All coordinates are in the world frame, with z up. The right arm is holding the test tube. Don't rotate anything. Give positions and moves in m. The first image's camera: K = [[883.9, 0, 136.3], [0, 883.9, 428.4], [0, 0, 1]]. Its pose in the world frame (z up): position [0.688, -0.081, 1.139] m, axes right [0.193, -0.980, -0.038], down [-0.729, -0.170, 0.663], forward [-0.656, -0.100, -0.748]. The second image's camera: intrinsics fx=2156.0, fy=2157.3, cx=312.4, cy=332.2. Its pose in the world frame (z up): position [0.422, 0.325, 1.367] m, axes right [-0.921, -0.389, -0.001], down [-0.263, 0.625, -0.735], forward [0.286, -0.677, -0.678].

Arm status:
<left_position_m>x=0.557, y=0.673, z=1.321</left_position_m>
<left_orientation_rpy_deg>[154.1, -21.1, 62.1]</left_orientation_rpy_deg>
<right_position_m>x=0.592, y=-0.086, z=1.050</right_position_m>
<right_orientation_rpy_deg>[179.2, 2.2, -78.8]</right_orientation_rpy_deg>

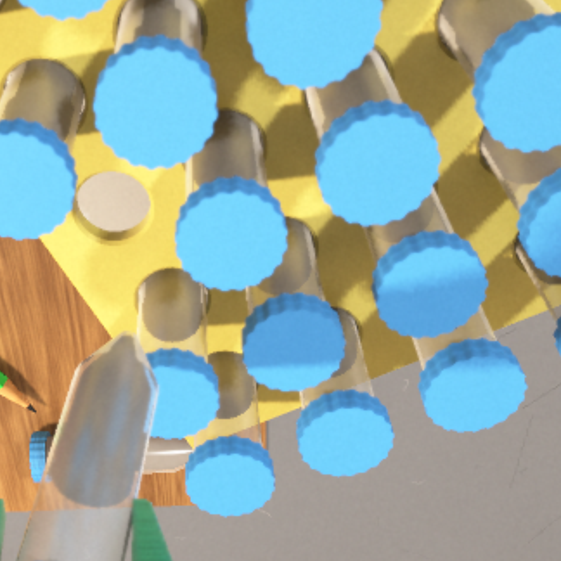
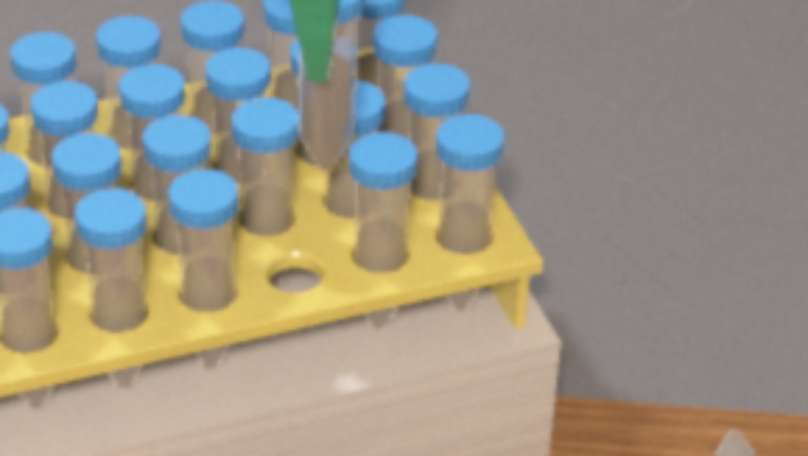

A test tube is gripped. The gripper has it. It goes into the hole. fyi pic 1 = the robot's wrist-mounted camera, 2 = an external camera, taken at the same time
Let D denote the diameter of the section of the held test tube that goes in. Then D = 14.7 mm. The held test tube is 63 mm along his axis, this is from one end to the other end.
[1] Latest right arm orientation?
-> [179.2, 2.2, -78.8]
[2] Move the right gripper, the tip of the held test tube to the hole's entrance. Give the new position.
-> x=0.598, y=-0.080, z=1.015
